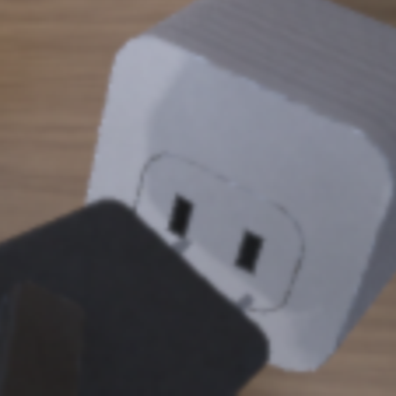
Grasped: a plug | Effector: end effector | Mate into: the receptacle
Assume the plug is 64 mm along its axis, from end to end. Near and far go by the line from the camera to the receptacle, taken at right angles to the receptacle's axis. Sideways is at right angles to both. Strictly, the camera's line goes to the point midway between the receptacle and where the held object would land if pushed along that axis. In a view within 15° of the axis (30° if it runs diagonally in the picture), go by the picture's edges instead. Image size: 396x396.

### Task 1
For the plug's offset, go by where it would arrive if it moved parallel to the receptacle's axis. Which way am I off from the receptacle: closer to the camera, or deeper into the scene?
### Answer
Closer to the camera.
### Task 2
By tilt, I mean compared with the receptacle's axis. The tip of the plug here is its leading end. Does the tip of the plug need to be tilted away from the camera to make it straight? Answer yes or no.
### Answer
no
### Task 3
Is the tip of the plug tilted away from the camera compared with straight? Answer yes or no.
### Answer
yes
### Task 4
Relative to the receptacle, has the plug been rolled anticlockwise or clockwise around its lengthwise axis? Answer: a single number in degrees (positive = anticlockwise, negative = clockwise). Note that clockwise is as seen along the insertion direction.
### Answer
-16
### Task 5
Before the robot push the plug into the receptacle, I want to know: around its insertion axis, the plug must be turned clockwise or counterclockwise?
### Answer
Counterclockwise
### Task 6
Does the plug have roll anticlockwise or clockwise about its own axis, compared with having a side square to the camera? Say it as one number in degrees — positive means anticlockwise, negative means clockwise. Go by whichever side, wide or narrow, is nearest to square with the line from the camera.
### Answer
12
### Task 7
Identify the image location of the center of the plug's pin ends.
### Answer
(209, 280)
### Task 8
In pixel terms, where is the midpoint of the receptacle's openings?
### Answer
(214, 235)
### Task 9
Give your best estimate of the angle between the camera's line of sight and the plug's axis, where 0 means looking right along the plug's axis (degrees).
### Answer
36
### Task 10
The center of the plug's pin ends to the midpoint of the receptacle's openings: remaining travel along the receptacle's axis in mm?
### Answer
12.1 mm
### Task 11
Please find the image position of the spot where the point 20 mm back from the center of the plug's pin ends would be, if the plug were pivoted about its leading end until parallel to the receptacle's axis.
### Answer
(133, 351)
